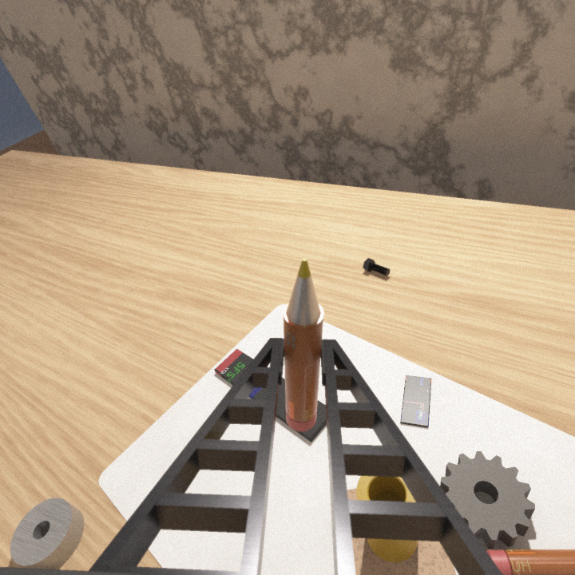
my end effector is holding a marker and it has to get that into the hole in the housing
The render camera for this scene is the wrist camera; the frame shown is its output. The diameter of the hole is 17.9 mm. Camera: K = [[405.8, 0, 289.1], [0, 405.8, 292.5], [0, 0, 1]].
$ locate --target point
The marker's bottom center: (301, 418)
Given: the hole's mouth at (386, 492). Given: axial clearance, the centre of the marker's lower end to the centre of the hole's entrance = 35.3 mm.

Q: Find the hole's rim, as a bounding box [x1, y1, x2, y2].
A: [368, 474, 405, 512]
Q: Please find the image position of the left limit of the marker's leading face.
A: (288, 420)
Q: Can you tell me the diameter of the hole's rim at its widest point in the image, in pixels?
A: 39
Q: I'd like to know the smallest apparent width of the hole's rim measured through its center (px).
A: 36
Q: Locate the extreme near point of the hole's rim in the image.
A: (392, 511)
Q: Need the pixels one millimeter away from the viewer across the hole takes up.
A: 2.2
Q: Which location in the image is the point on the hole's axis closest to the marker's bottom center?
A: (382, 459)
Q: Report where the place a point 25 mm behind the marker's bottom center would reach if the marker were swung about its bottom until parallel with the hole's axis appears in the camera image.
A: (290, 389)
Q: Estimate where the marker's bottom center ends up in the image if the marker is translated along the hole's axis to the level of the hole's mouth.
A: (313, 452)
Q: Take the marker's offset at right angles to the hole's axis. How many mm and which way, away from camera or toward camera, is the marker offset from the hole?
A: 29.0 mm away from the camera.
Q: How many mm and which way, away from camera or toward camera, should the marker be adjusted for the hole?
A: 29.0 mm toward the camera.
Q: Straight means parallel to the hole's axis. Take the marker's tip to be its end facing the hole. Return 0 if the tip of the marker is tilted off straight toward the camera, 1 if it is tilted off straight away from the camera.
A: 1
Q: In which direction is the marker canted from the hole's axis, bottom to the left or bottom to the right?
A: left
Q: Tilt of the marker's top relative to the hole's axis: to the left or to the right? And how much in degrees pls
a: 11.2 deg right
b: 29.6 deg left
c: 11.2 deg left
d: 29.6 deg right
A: a
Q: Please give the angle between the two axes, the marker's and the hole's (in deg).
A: 11.5
